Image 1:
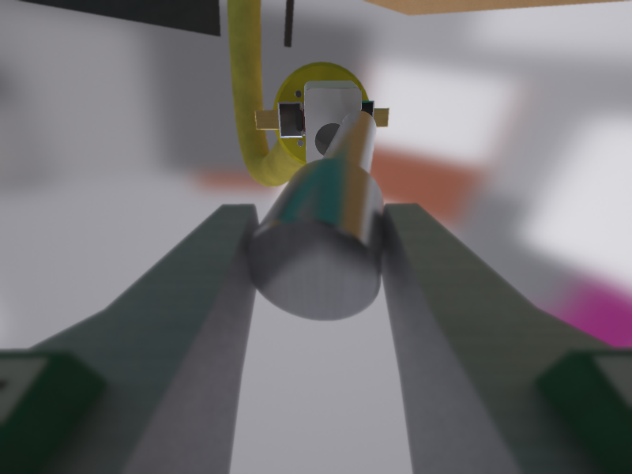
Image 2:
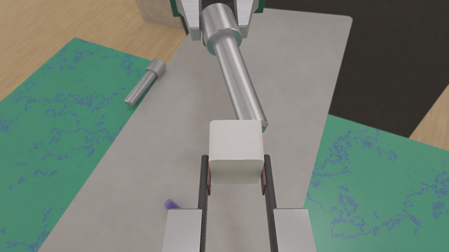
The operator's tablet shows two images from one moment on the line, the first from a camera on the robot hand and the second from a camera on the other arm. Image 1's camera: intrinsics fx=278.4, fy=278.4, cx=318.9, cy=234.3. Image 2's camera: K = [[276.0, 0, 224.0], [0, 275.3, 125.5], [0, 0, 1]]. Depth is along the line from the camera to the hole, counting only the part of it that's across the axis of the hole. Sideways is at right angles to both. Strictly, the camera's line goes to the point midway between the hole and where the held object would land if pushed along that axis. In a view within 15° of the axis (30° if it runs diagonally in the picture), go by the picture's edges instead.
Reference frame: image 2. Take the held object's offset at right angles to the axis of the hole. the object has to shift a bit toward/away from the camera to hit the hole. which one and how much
toward, 7.2 mm
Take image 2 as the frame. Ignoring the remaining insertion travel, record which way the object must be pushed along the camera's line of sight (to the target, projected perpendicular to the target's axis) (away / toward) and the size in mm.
Toward, 7.2 mm
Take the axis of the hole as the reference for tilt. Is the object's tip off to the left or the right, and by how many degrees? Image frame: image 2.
The right, 14°
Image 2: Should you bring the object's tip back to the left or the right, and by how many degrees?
The left, 14°
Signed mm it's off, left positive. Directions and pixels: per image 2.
-10.7 mm
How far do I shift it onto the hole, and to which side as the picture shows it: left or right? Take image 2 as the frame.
10.7 mm to the left
